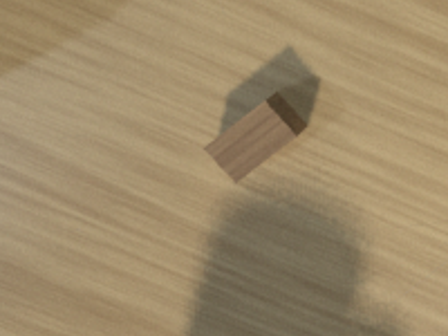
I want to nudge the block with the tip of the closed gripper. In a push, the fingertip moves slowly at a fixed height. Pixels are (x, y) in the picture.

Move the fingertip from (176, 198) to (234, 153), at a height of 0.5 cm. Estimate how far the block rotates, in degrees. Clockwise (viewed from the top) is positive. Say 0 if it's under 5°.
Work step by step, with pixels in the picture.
In the picture, it goes mostly right.
The center of mass is at (256, 137).
The push's line passes through the center of mass.
Pushing right, through the center of mass, slides it with almost no turn.
Answer: 0
